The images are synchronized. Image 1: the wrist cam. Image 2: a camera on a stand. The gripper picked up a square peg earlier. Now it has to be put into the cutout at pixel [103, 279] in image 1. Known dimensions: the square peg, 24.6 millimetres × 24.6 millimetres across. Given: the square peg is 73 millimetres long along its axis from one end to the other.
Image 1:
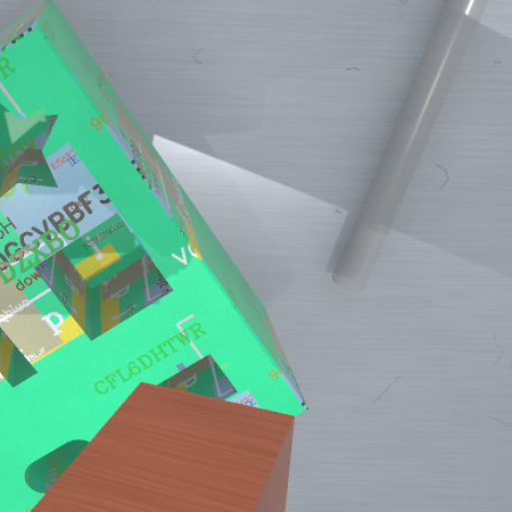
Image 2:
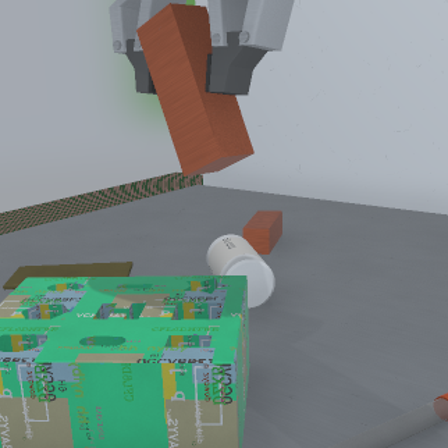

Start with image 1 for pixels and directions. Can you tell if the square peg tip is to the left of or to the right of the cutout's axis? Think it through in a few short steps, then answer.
Leading end at x=210, y=466, cutout at x=103, y=279
Gap along the axis ≈ 76.2 mm
Pushed straight in, it lands at x=170, y=271
Its miss has a component of 66.6 px to the right
Scale that way ≈ 4.06 px/mm
Offset = 66.6 / 4.06 = 16.4 mm
Answer: right
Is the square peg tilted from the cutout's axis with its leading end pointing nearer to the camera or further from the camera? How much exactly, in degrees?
7 degrees further
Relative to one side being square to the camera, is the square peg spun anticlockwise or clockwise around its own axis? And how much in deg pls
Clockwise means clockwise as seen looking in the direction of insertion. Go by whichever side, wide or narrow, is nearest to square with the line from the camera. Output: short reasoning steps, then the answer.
Across its leading end, its midline runs from x=138, y=448 to x=287, y=486
Square to the camera, that would run from x=144, y=425 to x=279, y=509
So it's rolled about 21° anticlockwise
Answer: 21 degrees anticlockwise
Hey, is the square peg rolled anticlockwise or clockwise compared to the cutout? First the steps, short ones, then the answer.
Across its leading end, its midline runs from x=138, y=448 to x=287, y=486
Matched to the cutout, that would run from x=149, y=488 to x=277, y=443
So it's rolled about 35° clockwise
Answer: clockwise
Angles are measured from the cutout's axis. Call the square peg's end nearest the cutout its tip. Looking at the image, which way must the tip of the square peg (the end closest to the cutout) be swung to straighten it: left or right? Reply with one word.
left
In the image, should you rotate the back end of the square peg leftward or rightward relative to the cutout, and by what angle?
Rightward, 24°
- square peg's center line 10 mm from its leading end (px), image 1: x=191, y=501
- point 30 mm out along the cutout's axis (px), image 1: x=105, y=337
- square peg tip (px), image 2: x=219, y=165
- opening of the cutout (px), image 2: x=197, y=310
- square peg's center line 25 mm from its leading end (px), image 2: x=202, y=114
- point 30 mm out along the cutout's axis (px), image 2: x=195, y=255
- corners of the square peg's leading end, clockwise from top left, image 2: x=184, y=176, x=220, y=157, x=254, y=153, x=217, y=171
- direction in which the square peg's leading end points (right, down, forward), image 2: [0.31, 0.95, -0.02]
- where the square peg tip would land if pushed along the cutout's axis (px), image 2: x=224, y=316
